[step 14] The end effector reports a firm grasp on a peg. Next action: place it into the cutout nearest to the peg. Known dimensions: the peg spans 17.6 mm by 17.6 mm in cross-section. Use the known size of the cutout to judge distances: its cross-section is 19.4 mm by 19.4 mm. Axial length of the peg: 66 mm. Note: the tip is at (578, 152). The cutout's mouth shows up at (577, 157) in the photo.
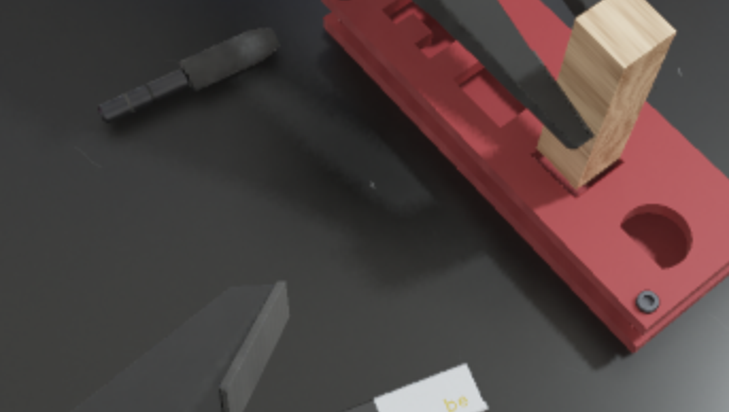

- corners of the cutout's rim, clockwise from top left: (531, 153), (579, 119), (622, 162), (575, 197)
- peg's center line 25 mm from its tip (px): (594, 110)
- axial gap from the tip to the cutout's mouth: 0.003 m
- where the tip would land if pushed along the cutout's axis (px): (576, 158)
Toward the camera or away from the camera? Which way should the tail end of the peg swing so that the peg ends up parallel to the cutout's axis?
away
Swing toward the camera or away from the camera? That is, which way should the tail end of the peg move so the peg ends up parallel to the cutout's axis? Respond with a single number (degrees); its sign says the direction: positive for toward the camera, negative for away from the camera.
-2
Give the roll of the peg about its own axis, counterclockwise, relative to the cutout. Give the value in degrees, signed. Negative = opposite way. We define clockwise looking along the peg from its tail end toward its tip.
0
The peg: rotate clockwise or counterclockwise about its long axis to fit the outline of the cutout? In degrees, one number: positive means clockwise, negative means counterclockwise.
0
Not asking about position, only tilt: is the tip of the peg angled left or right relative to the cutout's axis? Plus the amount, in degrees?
3 deg left
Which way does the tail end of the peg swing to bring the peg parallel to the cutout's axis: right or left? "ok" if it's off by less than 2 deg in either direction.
left
